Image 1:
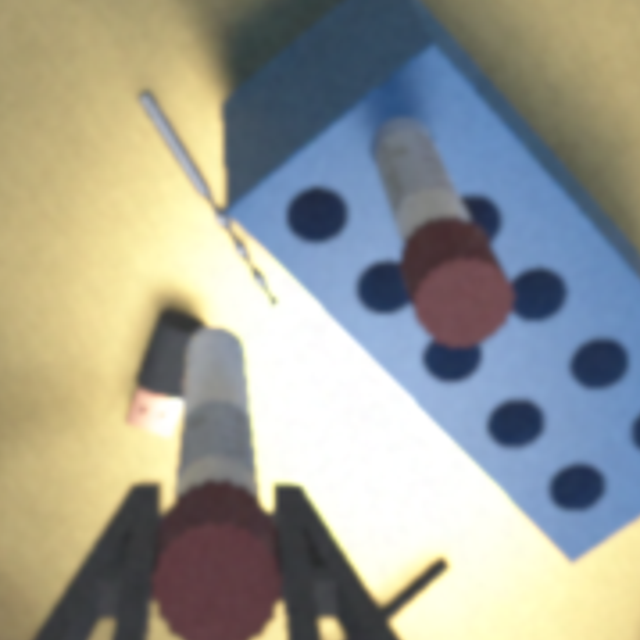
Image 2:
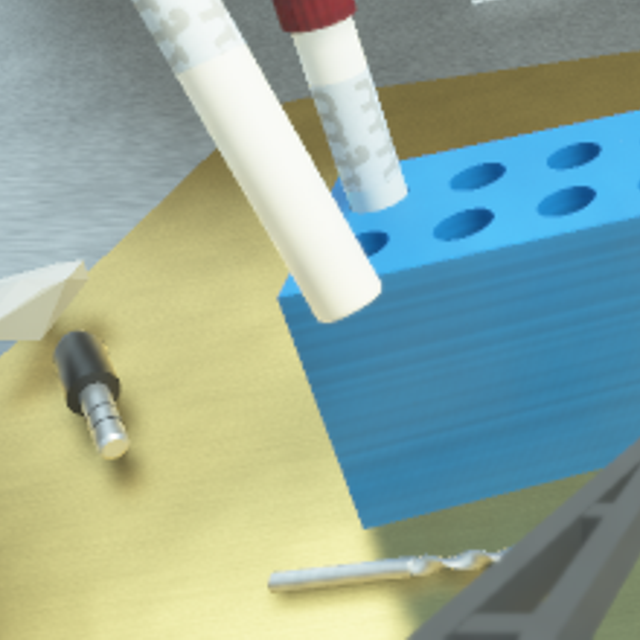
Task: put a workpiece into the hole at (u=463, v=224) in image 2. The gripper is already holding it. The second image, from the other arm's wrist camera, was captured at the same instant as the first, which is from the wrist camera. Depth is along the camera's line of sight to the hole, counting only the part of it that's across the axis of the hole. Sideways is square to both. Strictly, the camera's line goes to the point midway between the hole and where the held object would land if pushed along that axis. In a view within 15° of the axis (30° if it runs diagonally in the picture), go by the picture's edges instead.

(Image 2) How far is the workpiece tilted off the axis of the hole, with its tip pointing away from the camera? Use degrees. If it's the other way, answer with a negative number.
-16
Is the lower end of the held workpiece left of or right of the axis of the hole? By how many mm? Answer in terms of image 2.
left, 23 mm
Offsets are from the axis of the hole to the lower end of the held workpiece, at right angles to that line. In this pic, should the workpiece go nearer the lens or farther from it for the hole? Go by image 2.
Farther
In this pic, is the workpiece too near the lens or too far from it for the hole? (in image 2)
Too near
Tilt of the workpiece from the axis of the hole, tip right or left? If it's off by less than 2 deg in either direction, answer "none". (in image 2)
right
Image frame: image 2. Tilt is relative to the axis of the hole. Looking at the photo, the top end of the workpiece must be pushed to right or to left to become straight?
right
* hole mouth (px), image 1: (386, 287)
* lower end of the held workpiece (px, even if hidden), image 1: (217, 353)
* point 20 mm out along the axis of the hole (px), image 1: (401, 342)
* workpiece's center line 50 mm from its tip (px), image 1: (217, 433)
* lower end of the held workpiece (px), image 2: (352, 306)
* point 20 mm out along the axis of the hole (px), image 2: (438, 141)
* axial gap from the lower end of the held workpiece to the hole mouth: 5 mm
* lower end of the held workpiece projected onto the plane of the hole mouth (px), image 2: (360, 329)
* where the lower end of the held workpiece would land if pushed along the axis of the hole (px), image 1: (217, 339)
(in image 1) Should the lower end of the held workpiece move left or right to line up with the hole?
right
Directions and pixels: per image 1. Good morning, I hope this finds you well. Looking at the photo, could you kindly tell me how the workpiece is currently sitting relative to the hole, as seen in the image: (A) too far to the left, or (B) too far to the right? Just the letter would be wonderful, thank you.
A
